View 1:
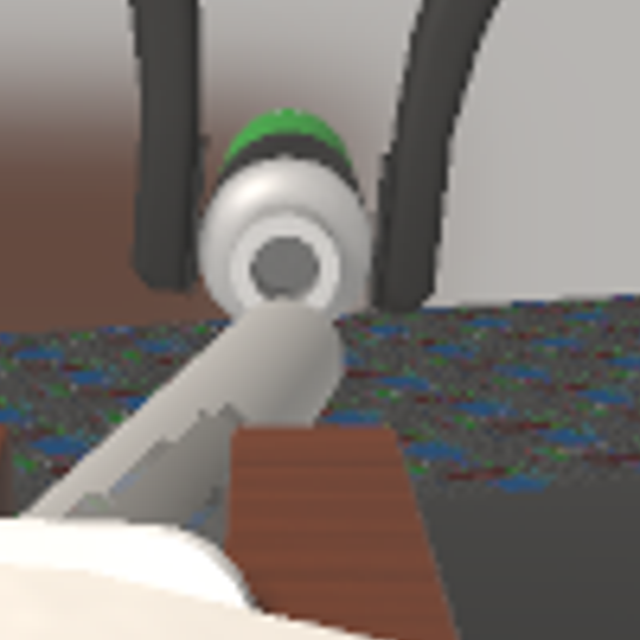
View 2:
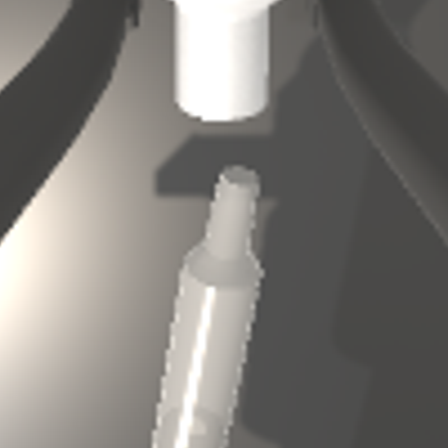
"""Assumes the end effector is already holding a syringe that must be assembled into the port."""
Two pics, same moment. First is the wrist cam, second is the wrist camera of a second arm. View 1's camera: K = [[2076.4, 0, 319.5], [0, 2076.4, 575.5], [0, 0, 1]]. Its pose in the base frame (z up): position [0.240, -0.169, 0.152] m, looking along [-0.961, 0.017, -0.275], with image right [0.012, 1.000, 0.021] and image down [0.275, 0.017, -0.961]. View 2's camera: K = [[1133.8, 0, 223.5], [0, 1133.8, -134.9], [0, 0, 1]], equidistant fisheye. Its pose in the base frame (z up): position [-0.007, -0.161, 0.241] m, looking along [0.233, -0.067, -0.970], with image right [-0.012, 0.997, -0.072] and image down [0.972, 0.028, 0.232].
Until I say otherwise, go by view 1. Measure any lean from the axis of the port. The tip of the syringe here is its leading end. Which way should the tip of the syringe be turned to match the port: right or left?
Left

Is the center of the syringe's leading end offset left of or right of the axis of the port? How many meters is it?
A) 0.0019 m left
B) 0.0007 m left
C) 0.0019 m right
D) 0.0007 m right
C

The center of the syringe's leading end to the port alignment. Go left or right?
Left

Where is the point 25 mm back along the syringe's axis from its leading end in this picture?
[262, 383]

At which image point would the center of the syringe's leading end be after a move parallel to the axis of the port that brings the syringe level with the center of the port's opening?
[305, 312]

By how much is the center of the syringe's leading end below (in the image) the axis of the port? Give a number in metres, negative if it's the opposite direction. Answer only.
+0.0040

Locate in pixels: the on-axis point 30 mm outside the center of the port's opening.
[283, 320]

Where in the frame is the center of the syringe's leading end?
[306, 332]

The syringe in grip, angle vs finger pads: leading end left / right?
Right

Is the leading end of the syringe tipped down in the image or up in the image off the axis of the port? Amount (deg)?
0°

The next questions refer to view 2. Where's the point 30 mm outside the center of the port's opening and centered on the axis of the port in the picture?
[219, 316]

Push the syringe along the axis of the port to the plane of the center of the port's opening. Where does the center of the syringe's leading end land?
[241, 86]

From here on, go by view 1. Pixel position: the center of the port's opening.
[285, 270]

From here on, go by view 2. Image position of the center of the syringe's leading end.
[239, 176]

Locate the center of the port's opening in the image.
[222, 100]

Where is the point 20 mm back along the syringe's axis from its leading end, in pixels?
[215, 308]
